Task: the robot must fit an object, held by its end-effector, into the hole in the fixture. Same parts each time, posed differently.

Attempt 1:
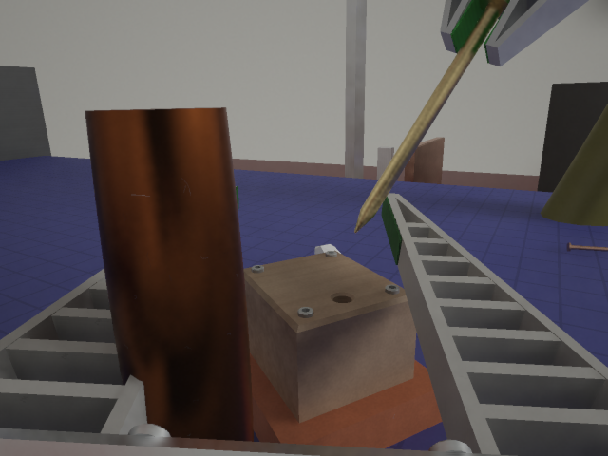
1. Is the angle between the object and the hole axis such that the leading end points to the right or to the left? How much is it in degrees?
Left, 31°
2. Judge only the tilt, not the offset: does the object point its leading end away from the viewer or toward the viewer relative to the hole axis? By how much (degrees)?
Toward, 14°
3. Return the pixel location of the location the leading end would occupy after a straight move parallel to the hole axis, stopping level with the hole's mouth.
(354, 294)

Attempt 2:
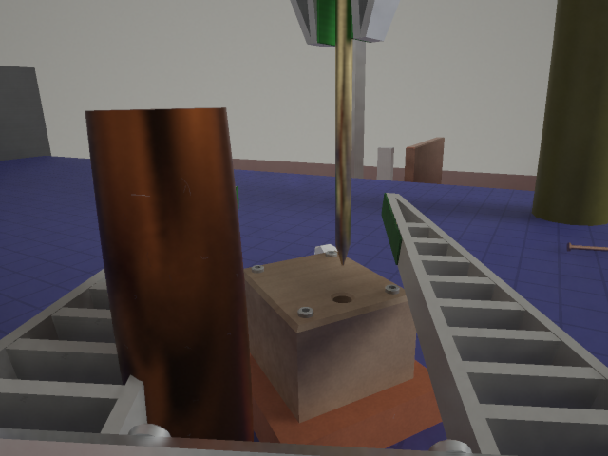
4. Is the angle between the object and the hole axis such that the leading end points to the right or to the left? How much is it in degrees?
0°
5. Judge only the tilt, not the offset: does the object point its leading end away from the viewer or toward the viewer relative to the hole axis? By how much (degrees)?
0°
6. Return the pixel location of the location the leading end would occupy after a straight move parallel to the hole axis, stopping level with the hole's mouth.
(342, 297)

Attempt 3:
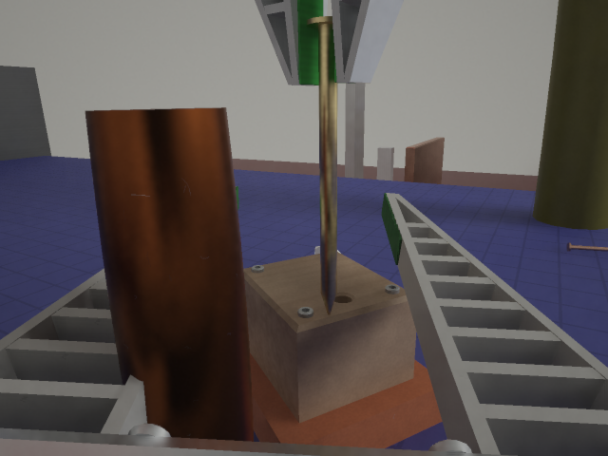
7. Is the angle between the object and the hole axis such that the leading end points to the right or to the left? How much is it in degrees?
0°
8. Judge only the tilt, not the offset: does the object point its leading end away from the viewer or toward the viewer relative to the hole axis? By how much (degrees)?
0°
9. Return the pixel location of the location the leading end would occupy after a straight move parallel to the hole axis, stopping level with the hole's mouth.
(328, 315)

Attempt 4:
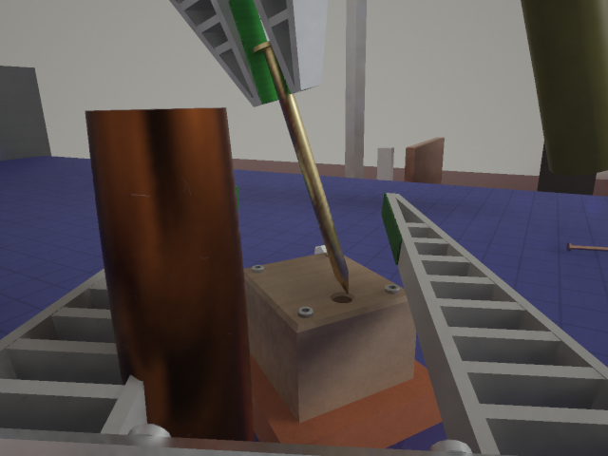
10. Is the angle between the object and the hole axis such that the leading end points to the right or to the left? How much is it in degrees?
Right, 16°
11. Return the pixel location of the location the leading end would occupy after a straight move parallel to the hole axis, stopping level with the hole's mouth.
(347, 294)

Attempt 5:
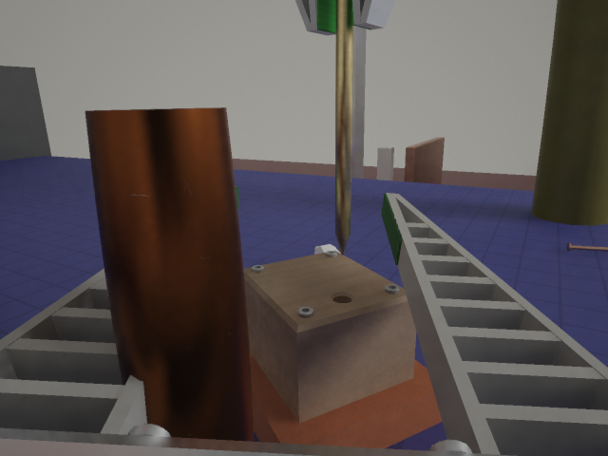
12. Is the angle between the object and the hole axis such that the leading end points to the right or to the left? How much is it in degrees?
0°
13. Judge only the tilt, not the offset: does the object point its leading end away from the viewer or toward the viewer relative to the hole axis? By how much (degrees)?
0°
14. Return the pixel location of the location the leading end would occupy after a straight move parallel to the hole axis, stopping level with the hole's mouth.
(342, 296)

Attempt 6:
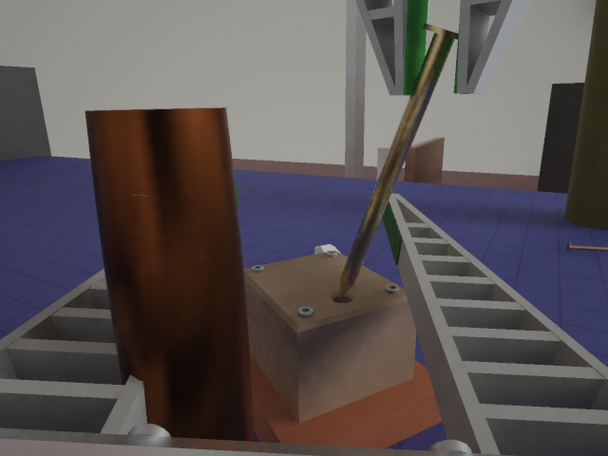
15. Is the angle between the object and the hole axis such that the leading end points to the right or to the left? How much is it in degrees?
Left, 17°
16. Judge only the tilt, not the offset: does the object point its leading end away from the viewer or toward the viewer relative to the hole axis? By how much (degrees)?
Away, 13°
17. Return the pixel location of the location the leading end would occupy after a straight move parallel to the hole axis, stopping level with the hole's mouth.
(340, 301)

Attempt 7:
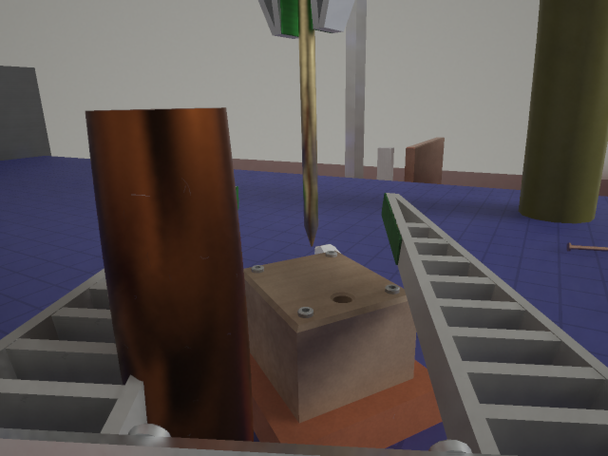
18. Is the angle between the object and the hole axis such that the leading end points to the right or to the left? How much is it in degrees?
0°
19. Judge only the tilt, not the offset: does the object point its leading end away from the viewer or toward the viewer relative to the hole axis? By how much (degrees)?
0°
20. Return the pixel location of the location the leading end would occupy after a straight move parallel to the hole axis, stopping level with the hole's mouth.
(312, 287)
